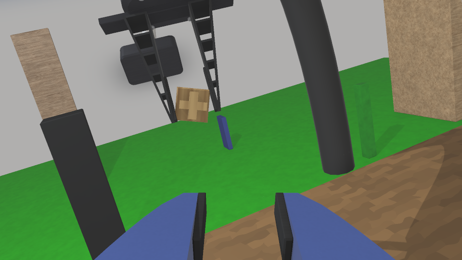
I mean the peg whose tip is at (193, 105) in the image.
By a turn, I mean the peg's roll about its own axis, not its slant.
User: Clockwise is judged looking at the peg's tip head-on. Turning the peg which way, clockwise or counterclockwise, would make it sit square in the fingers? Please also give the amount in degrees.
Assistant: 19° counterclockwise
